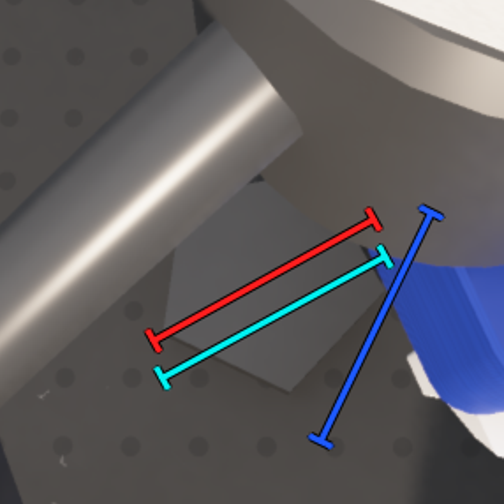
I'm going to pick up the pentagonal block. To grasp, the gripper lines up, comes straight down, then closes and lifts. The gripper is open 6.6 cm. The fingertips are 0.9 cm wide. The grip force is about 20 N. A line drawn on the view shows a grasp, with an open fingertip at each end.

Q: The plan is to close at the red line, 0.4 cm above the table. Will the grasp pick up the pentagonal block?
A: Yes
